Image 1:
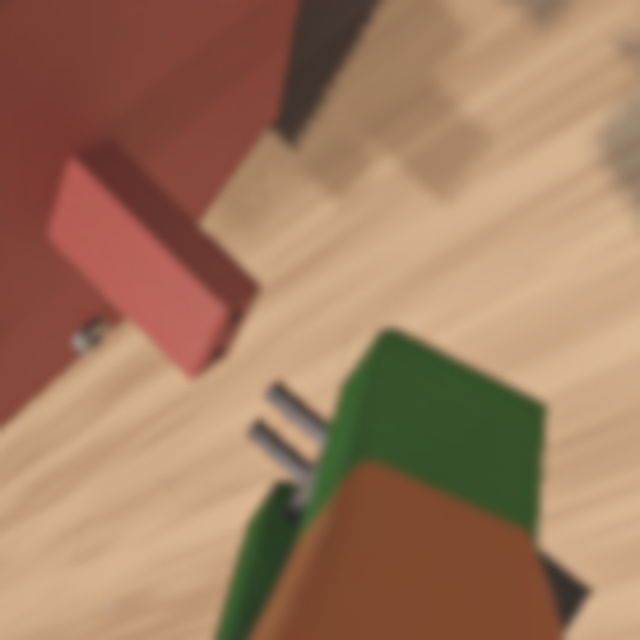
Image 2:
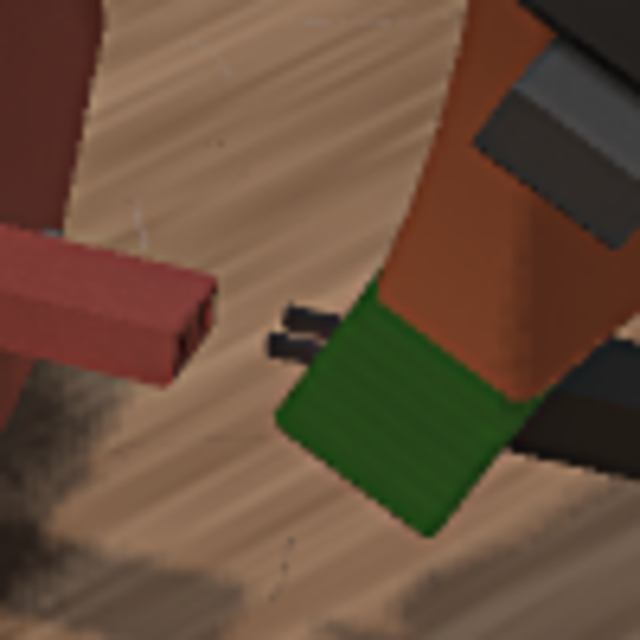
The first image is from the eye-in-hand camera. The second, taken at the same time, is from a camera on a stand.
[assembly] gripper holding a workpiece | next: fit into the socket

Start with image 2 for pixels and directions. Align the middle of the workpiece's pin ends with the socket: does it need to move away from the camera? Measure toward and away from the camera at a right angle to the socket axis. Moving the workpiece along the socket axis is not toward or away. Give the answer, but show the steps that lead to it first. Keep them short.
Image 2: tip at (276, 329), socket at (194, 332)
Image 1: tip at (261, 407), socket at (228, 335)
Let g be the gap along the axis, d the offset away from image 2's camera, and s the offset downward in image 2
s ≈ -1.7 mm
In image 2 it looks 6.1 mm out along the axis: 0.97 g + 0.25 d = 6.1
In image 1 it looks 2.5 mm across the axis (down is positive): -0.95 d - 0.31 s = 2.5
Solving: g = 6.8 mm, d = -2.1 mm
So: Yes

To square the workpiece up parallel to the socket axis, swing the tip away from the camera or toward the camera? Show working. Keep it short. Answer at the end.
If it were straight, the workpiece would be seen about 76° from end-on
It's seen about 79° from end-on
Its tail end leans 79 - 76 = 3° away from the camera, so its tip points toward the camera
So: Away

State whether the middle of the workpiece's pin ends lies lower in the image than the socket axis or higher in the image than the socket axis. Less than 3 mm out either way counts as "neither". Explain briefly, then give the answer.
Tip at (276, 329), socket at (194, 332)
Gap along the axis ≈ 6.8 mm
Pushed straight in, it lands at (193, 310)
Its miss has a component of 21.9 px up in the image
Scale that way ≈ 12.78 px/mm
Offset = 21.9 / 12.78 = 1.7 mm
So: neither

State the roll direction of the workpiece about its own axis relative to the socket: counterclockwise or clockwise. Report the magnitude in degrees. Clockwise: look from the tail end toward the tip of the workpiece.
Clockwise, 3 degrees
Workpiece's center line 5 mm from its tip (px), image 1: (304, 444)
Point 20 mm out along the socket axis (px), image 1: (393, 489)
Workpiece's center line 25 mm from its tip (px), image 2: (590, 400)
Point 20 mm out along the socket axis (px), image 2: (438, 391)
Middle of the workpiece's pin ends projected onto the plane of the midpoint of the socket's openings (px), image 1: (206, 354)
